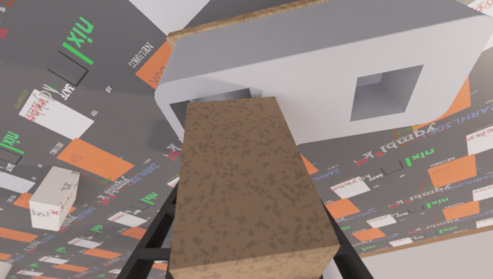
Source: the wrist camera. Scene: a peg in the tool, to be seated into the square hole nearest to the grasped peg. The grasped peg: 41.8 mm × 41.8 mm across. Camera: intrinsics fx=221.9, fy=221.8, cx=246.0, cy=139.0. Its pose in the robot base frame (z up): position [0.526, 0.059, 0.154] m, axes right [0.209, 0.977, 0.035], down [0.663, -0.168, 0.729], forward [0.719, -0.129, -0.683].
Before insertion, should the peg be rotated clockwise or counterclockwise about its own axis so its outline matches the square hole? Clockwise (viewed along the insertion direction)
counterclockwise

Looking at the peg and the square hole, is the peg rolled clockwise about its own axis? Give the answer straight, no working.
yes

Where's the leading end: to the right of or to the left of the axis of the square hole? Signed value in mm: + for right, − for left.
7.4

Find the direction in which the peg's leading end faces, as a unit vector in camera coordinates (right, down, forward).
[-0.13, -0.67, 0.73]

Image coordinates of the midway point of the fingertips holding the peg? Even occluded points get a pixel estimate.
(243, 178)

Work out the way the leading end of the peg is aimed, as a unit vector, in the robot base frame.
[0.06, -0.11, -0.99]

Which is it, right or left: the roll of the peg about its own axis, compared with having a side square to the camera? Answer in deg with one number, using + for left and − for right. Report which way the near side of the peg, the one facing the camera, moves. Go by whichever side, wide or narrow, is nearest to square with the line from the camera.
-4

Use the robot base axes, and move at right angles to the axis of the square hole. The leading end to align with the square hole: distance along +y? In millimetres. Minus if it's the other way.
-7.8

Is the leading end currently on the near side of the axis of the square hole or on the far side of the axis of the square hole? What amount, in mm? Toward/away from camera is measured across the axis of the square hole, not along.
2.3 mm to the near side

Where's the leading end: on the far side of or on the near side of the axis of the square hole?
near side

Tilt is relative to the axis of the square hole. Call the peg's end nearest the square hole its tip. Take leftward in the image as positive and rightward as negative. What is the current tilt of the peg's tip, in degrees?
5°

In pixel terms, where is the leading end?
(233, 131)

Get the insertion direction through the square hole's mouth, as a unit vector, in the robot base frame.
[0.00, 0.00, -1.00]

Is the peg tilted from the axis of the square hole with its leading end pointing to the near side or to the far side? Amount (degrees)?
5° to the far side

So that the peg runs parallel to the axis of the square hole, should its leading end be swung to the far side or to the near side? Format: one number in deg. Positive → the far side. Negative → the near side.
-5

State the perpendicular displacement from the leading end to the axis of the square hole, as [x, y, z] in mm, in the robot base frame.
[0.0, -7.8, 0.0]

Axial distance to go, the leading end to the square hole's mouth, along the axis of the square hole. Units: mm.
6.7 mm

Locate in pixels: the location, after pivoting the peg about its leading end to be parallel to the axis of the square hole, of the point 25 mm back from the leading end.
(233, 169)

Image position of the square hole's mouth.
(220, 125)

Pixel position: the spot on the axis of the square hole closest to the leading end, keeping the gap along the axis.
(219, 134)

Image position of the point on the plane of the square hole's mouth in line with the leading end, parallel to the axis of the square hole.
(233, 123)
